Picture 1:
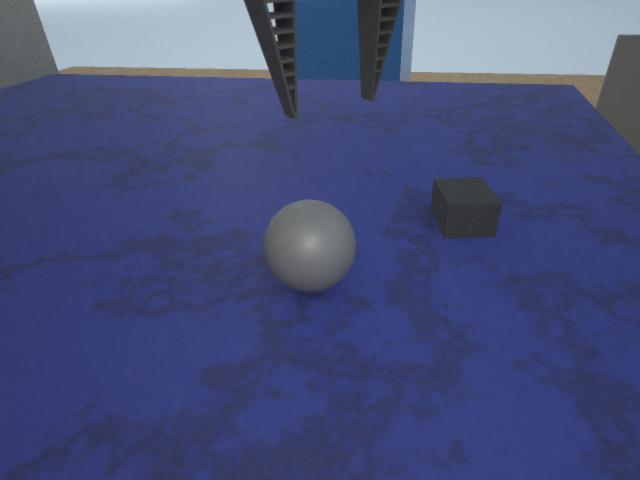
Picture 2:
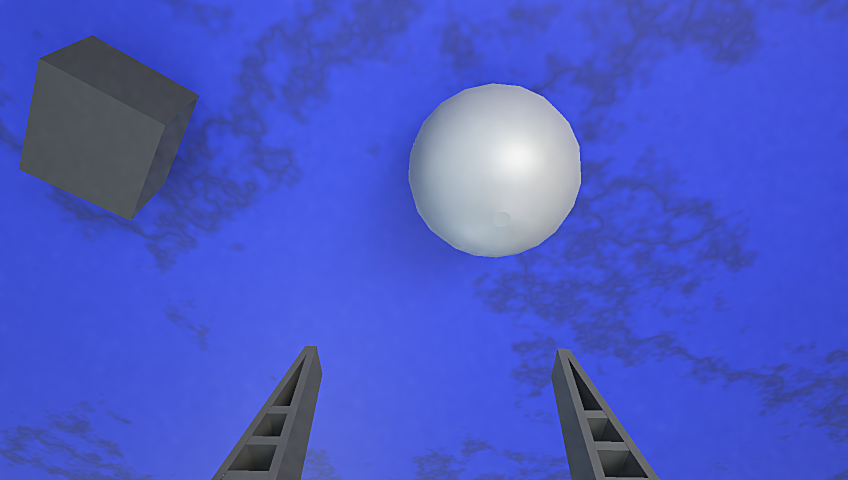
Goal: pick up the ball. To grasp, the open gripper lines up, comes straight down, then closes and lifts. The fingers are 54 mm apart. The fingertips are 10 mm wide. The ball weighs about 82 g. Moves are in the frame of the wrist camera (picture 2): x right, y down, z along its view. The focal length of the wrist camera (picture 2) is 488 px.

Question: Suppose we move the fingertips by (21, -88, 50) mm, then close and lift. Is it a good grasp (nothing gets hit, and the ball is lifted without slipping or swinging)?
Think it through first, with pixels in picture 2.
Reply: Open fingertips: (413, 61) and (576, 60)
Their height above the table: 31 mm
Way in: clear.
Between the pads: nothing. They close 4 mm to the side of it.
Answer: No.

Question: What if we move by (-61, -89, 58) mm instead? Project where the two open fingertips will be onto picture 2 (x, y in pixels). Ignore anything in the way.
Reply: (181, 64) and (334, 64)

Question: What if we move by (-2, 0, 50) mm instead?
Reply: (346, 323) and (509, 325)

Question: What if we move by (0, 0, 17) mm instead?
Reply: (333, 344) and (536, 346)

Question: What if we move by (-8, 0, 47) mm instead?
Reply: (326, 324) and (491, 326)
